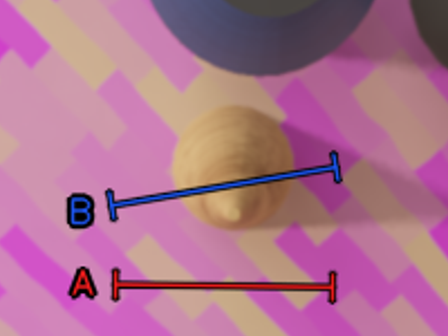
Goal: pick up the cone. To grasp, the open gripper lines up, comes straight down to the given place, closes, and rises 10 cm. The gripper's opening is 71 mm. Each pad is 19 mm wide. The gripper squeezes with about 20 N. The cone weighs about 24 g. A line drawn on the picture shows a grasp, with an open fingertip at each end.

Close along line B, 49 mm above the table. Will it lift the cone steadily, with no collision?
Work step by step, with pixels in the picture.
Open fingertips: [111, 205] and [335, 167]
Way in: clear.
The fingers overlap it by 24 mm from their tips.
Width at the pads: 16 mm
Once gripped, the pads press on it about 15° from head-on.
Weight: about 24 g
Center of mass: [233, 180], 1 mm horizontally from the middle of where it's gripped
The pads can hold that.
Answer: Yes.
